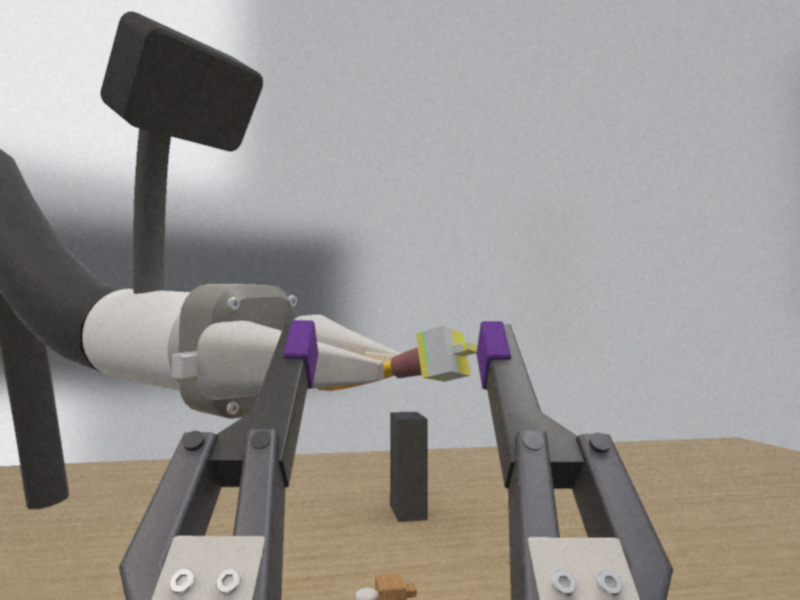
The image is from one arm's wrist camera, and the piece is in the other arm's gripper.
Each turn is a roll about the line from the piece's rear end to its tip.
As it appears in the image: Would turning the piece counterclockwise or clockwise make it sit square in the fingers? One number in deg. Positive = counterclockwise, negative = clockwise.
14.2
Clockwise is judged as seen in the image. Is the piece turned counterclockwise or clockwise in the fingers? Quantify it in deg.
clockwise, 14.2°
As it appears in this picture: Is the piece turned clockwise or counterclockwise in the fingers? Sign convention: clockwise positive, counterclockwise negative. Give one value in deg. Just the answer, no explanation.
14.2
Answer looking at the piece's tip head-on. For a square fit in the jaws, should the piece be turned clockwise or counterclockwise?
counterclockwise
